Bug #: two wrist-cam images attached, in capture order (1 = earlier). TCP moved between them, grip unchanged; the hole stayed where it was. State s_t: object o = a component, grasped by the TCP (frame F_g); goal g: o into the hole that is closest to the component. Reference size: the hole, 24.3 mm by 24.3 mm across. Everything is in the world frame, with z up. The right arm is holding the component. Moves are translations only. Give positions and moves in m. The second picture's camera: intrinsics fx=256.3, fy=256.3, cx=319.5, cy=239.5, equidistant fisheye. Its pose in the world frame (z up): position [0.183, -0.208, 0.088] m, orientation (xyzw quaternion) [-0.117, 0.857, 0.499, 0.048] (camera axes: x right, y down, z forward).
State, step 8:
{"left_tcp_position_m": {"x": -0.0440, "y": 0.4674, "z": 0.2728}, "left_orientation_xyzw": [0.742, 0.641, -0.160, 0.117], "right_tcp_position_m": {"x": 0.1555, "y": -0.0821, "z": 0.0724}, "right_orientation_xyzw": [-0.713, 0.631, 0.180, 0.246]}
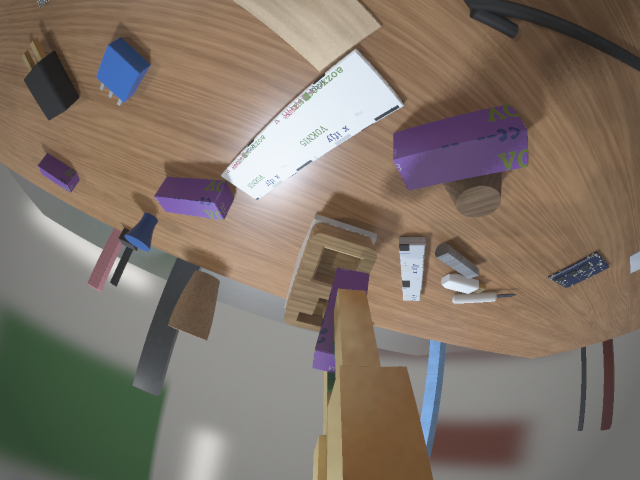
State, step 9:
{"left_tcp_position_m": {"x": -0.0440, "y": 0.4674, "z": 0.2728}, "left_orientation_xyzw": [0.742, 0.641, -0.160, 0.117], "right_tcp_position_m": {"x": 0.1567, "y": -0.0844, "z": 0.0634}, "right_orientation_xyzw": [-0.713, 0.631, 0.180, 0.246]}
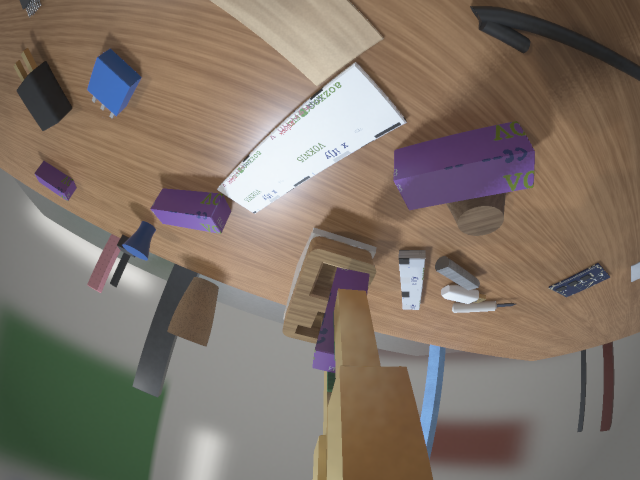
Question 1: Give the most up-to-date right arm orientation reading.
[-0.713, 0.631, 0.180, 0.246]
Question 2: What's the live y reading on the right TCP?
-0.0844
